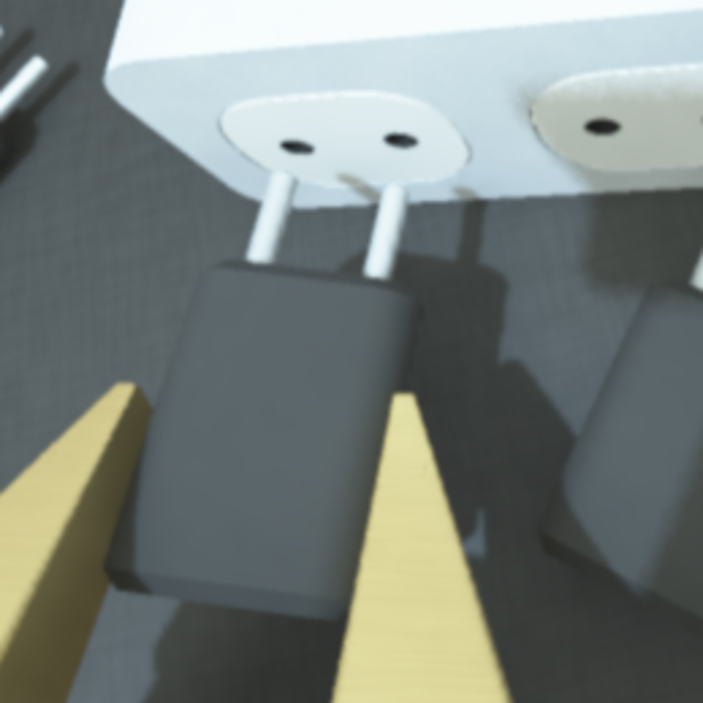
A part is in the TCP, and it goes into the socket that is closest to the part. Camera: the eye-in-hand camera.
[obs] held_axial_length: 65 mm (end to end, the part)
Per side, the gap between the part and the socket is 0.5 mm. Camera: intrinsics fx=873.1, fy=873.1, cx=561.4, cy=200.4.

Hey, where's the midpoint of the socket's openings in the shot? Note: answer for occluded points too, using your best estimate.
(348, 144)
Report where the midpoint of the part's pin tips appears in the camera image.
(341, 182)
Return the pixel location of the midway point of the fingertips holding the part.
(276, 413)
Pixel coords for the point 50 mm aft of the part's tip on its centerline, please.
(260, 492)
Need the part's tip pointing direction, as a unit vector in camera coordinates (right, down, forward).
[0.12, -0.89, 0.44]
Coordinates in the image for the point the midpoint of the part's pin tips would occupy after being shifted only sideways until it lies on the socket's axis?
(342, 183)
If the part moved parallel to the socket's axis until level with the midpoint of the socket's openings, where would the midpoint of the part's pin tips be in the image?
(347, 143)
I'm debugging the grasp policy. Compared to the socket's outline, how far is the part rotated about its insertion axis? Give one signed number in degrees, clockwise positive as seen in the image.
13°
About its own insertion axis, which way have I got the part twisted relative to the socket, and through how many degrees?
Clockwise, through 13 degrees.
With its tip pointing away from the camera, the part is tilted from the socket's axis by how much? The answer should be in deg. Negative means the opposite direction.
1
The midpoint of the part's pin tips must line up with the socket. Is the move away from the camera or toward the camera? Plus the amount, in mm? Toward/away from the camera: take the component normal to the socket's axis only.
away, 0.3 mm
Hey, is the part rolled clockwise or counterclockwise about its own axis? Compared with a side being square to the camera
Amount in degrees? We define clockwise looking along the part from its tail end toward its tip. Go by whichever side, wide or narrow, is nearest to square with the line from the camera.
counterclockwise, 17 deg
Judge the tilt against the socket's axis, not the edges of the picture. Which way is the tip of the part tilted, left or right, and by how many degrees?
Right, 6 degrees
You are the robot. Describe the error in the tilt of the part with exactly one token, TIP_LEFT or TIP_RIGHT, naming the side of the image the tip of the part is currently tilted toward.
TIP_RIGHT
